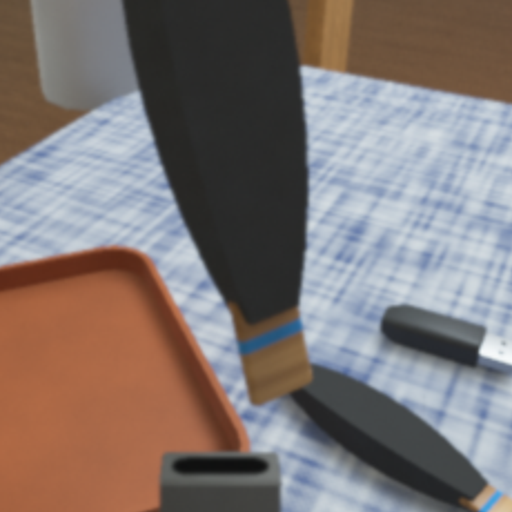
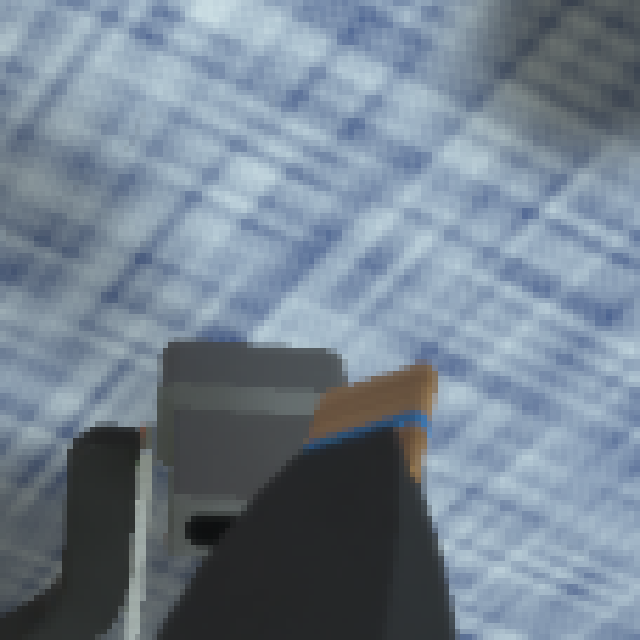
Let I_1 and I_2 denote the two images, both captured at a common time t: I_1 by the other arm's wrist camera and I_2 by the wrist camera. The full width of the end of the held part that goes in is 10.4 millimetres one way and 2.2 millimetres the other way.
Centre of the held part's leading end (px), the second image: (378, 387)
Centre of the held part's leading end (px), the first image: (281, 391)
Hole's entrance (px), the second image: (254, 533)
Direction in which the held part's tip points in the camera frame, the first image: [0.20, 0.94, 0.27]
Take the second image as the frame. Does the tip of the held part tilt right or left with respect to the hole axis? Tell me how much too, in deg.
Right, 11°
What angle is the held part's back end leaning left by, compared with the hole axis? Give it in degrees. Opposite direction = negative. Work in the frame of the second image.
+11
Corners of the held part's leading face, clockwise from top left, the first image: (249, 402), (305, 376), (313, 380), (257, 407)
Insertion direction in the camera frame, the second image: [-0.01, -0.43, 0.90]
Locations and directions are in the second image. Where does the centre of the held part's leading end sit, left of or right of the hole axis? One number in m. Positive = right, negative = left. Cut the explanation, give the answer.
+0.0111
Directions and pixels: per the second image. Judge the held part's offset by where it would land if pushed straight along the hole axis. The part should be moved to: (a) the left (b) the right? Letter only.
a
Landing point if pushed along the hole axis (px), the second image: (378, 381)
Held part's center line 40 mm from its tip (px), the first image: (224, 108)
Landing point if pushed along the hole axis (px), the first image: (281, 397)
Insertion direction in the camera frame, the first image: [0.00, 0.95, 0.32]
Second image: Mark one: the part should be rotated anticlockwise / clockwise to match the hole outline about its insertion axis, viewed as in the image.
clockwise
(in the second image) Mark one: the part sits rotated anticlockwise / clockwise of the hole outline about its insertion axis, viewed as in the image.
anticlockwise
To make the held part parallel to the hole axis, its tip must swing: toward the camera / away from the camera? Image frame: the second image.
Toward
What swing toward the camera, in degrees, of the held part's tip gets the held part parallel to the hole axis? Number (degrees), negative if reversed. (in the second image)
+5
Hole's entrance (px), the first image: (220, 465)
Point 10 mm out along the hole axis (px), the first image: (220, 392)
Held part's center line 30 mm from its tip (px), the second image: (324, 609)
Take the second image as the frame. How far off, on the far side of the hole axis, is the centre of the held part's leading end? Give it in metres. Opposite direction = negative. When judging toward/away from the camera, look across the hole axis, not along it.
-0.0143
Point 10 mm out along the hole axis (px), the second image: (256, 611)
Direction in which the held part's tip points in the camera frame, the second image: [0.18, -0.36, 0.92]
